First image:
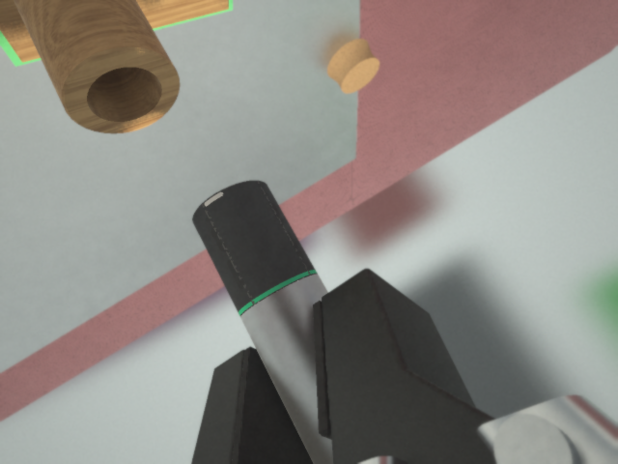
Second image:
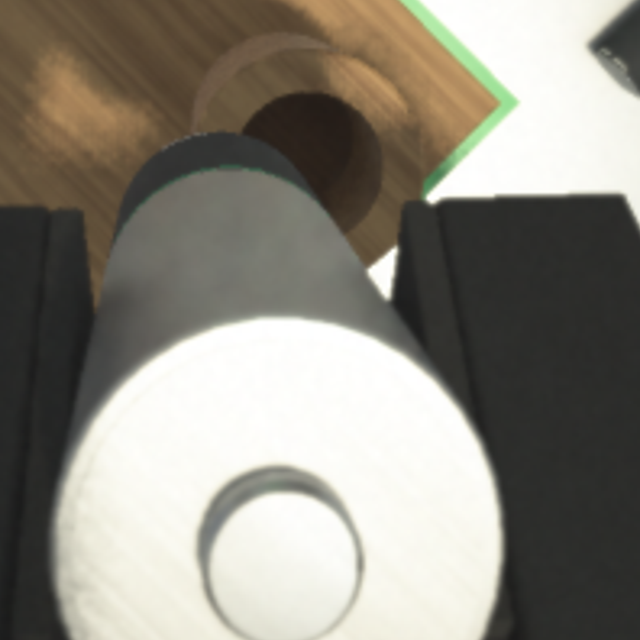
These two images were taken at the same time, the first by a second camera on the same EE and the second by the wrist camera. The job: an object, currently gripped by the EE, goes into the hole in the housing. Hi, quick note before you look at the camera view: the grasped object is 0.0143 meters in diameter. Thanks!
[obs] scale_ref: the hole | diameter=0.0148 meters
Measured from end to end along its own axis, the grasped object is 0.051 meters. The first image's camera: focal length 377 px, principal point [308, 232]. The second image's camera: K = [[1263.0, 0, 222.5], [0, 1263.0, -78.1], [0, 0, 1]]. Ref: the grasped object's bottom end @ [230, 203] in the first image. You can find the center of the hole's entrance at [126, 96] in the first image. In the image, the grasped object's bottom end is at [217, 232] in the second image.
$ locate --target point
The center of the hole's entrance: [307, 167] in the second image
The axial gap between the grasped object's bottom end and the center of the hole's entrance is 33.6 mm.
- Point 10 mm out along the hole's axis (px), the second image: [317, 183]
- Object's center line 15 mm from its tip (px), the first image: [270, 278]
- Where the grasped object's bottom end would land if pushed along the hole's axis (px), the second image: [212, 164]
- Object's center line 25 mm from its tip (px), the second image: [236, 329]
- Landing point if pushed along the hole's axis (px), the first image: [151, 62]
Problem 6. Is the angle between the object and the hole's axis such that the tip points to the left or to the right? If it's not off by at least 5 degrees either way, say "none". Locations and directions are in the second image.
none
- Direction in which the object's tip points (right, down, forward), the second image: [-0.04, 0.05, 1.00]
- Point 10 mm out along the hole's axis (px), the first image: [146, 133]
